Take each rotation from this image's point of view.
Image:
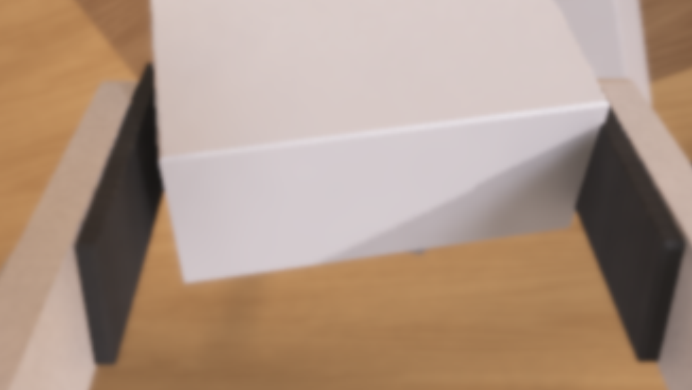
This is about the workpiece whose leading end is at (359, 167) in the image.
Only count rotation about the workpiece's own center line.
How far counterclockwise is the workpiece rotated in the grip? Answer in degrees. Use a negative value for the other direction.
10
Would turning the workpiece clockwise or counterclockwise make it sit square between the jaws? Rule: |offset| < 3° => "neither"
clockwise
